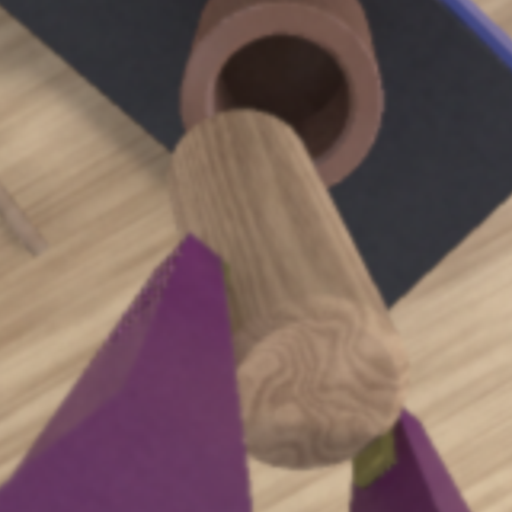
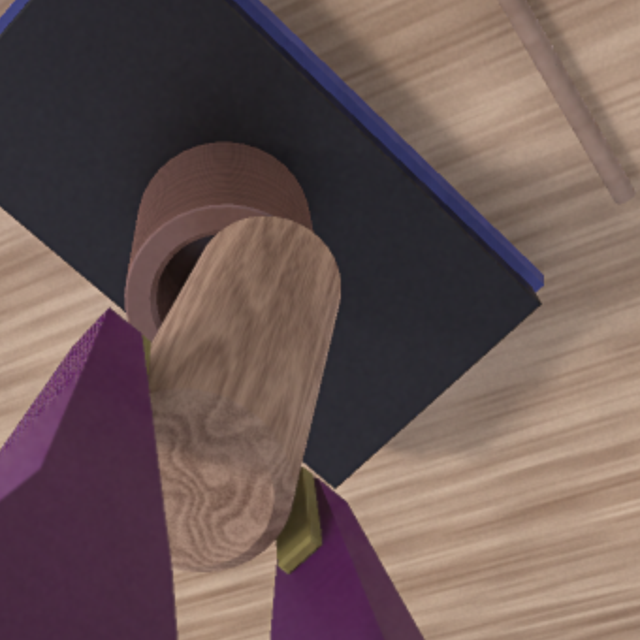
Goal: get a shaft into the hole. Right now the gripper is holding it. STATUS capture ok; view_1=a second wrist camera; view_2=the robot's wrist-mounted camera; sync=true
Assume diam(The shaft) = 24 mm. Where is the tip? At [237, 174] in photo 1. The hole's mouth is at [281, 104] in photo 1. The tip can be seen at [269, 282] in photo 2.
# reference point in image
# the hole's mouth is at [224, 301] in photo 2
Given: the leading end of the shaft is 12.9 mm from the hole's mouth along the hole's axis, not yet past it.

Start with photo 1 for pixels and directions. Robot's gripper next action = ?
Swing the shaft's rear end 10° left, pivoting on its tip. Move the shaft 6 mm right and 9 mm closer to the camera. Then guide it straight in.
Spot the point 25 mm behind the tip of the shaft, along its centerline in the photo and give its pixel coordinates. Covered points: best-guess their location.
[258, 233]
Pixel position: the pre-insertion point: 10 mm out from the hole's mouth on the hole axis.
[280, 121]
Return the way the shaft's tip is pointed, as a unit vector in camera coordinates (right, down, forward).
[-0.16, -0.43, 0.89]
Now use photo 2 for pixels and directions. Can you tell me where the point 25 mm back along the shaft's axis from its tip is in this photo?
[247, 338]
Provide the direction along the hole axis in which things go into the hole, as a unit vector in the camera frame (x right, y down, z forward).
[0.00, -0.41, 0.91]
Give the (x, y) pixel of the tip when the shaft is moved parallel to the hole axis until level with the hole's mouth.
[266, 256]
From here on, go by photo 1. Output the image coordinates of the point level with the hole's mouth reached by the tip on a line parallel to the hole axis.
[240, 150]
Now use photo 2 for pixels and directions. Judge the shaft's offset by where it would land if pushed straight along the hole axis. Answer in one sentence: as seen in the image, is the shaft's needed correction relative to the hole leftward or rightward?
Its needed correction is leftward.
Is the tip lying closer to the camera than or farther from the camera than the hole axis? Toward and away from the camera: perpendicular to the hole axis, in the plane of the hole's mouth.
Closer
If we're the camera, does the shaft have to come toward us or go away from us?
away from us
